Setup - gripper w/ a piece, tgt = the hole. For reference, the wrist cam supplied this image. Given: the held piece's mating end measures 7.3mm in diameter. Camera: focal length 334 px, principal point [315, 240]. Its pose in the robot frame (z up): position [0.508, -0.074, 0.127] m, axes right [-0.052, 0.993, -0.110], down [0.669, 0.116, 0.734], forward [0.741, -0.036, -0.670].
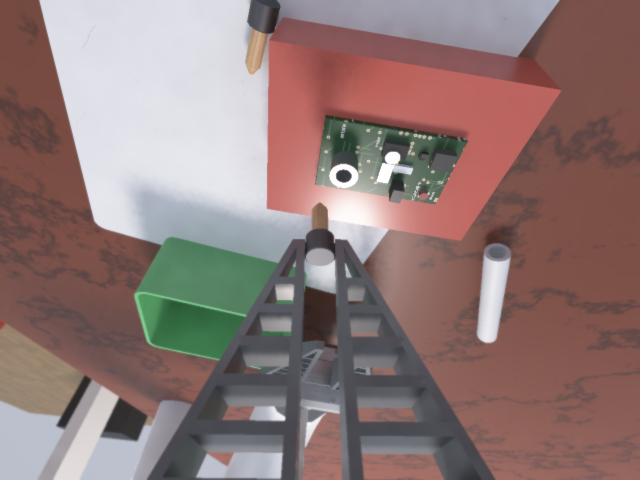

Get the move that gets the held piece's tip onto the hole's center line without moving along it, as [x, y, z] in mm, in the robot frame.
[-10.2, 9.1, 0.0]
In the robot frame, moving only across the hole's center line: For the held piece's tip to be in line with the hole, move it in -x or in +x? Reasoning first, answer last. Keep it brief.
Move right ≈ 9.1 mm, along [0.01, 1.00, 0.00]
Move away from the camera ≈ -10.3 mm, along [1.00, -0.01, 0.00]
x: 9.1 × 0.01 + -10.3 × 1.0 = -10.2 mm
So: -x
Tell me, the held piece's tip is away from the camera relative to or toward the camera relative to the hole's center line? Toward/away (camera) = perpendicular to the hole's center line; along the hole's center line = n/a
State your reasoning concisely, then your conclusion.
Tip at [319, 204], hole at [343, 176]
Gap along the axis ≈ 8.9 mm
Pushed straight in, it lands at [321, 191]
Its miss has a component of 18.0 px away from the camera
Scale that way ≈ 1.75 px/mm
Offset = 18.0 / 1.75 = 10.3 mm
So: away
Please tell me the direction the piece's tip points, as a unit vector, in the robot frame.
[0.01, -0.10, -0.99]
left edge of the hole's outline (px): [335, 175]
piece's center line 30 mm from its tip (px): [320, 255]
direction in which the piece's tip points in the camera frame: [0.01, -0.74, 0.68]
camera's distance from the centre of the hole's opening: 15.2 cm
